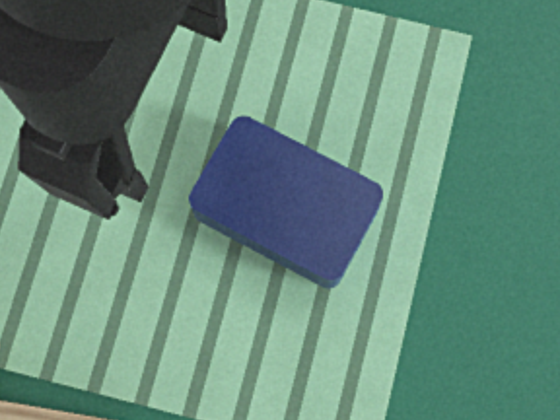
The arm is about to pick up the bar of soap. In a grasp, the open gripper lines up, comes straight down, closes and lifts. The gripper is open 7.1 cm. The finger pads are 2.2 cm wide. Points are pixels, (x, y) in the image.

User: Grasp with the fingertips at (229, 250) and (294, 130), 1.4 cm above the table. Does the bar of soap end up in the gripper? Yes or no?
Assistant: Yes
